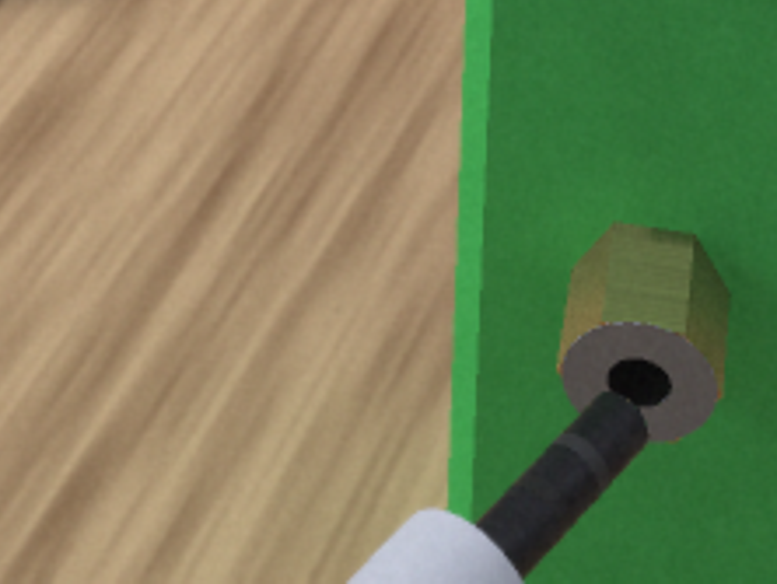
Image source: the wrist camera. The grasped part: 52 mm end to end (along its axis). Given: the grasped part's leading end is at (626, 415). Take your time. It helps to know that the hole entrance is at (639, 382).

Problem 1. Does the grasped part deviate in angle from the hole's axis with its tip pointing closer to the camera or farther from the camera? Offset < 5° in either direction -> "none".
none
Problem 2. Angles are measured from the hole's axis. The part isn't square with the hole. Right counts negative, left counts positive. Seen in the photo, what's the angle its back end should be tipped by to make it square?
-29°
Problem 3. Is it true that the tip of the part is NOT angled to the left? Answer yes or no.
yes
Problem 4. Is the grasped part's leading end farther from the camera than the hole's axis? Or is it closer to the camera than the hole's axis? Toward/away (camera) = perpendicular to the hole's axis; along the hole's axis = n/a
Closer
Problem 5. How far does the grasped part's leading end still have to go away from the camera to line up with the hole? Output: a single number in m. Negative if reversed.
0.007
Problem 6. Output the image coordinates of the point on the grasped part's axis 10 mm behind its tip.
(516, 533)
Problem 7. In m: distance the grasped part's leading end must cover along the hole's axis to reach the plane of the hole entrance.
0.009 m
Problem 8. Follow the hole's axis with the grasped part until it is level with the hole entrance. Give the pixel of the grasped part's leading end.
(641, 287)
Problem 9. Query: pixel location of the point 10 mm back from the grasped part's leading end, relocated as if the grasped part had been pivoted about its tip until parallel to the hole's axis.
(608, 568)
